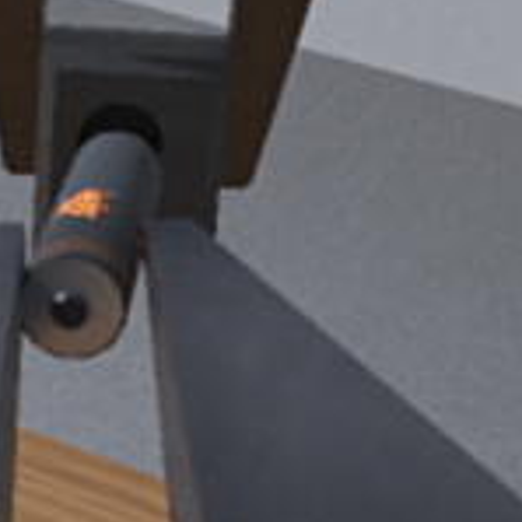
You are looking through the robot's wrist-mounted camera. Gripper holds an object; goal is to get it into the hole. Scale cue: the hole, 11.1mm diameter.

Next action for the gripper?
Swing the object's back end 5 degrees right, pivoting on its tip. Move the object 1.4 mm farther from the camera. Then slide it straight in.
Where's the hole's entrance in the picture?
(119, 144)
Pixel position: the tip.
(117, 174)
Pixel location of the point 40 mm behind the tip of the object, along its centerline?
(76, 293)
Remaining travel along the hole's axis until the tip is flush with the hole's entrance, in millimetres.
18.4 mm
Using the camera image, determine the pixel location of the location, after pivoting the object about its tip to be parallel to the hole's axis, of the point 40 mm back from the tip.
(110, 295)
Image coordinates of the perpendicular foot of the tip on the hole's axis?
(117, 186)
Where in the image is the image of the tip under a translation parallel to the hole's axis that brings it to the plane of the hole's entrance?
(120, 133)
